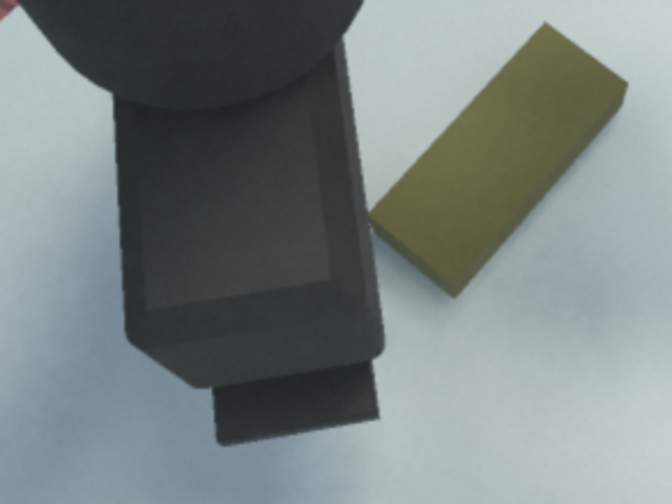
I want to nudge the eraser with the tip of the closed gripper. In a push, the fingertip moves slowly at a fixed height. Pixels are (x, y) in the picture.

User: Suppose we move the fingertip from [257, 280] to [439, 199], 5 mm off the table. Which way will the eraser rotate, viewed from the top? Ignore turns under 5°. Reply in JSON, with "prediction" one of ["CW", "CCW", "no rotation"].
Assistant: {"prediction": "no rotation"}
